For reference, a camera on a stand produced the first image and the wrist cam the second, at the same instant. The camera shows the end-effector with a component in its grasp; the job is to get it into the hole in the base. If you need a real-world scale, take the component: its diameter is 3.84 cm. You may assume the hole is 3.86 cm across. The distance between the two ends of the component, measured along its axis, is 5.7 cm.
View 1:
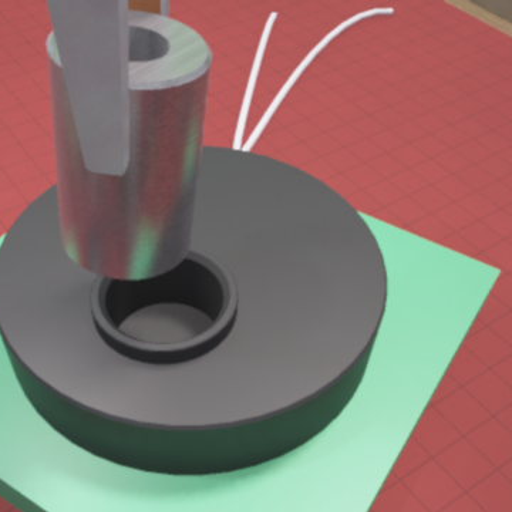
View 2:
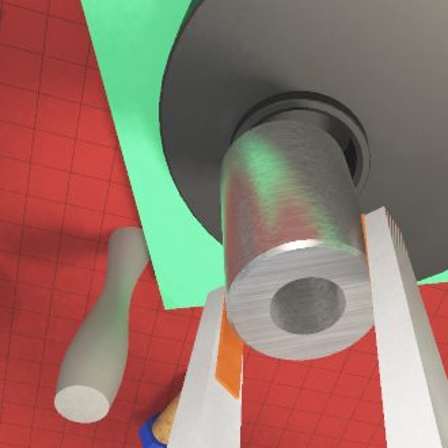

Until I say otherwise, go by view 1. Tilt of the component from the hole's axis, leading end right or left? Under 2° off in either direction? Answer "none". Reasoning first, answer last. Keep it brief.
Leading end at [126, 235]
50 mm back along its center line: [130, 73]
If it were straight, that would be at [108, 76]
The difference has a component of 22.2 px right
At about 4.2 px/mm, that's 22.2 / 4.2 = 5.3 mm
Its tail end leans asin(5.3 / 50) = 6° that way, so its leading end points left
Final answer: Left
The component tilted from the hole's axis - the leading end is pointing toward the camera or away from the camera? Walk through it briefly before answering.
If it were straight, the component would be seen about 48° from end-on
It's seen about 50° from end-on
Its tail end leans 50 - 48 = 2° away from the camera, so its leading end points toward the camera
Final answer: Toward
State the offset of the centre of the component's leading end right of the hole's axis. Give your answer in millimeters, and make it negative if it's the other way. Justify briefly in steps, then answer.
Leading end at [126, 235], hole at [164, 292]
Gap along the axis ≈ 22.9 mm
Pushed straight in, it lands at [133, 288]
Its miss has a component of 30.6 px left
Scale that way ≈ 3.11 px/mm
Offset = 30.6 / 3.11 = 9.8 mm
Final answer: -9.8
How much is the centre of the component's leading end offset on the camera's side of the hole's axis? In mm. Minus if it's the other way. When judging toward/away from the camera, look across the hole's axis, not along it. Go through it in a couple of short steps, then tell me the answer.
View 1: leading end at [126, 235], hole at [164, 292]
View 2: leading end at [284, 176], hole at [299, 165]
Let g be the gap along the axis, d the offset away from view 1's camera, and s the offset to the right in view 1
s ≈ -9.9 mm
In view 1 it looks 17.7 mm out along the axis: 0.68 g + 0.73 d + 0.02 s = 17.7
In view 2 it looks 3.2 mm out along the axis: 0.49 g - 0.62 d + 0.61 s = 3.2
Solving: g = 22.9 mm, d = 3.2 mm
Final answer: -3.2
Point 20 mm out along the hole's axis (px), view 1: [161, 246]
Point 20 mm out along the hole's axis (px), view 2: [300, 196]
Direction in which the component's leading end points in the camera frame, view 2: [-0.15, -0.57, 0.81]
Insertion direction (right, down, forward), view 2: [-0.05, -0.53, 0.84]
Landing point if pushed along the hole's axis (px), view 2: [284, 141]
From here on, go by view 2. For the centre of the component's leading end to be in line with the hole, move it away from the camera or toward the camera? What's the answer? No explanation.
Away
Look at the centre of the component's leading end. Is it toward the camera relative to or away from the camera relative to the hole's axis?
Toward
